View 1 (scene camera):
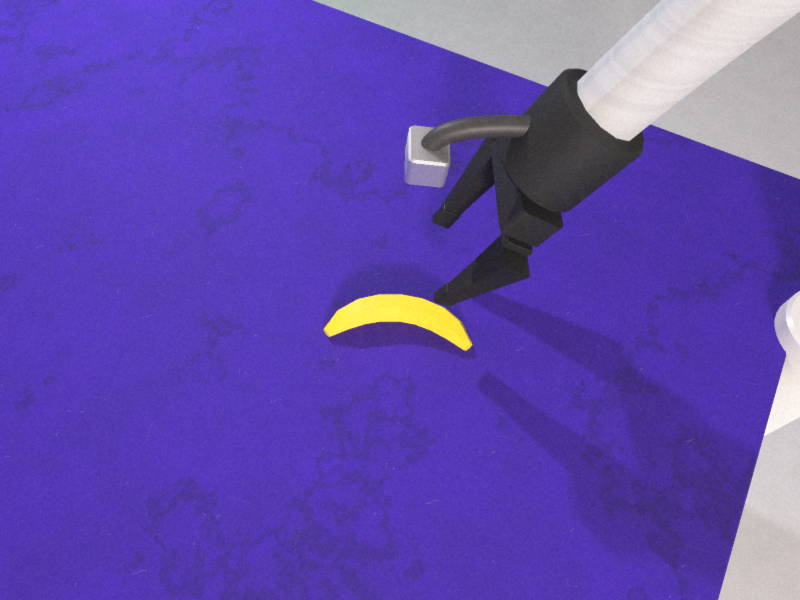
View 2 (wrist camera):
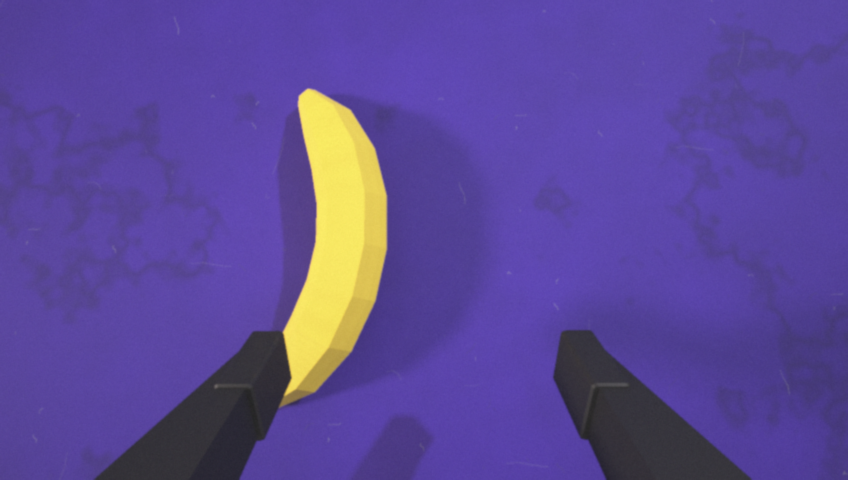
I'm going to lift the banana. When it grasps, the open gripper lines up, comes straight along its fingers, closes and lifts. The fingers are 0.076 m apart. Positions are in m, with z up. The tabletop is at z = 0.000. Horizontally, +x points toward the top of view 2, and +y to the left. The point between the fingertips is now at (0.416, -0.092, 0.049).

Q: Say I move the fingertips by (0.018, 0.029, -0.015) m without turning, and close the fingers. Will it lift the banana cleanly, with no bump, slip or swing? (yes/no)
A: no
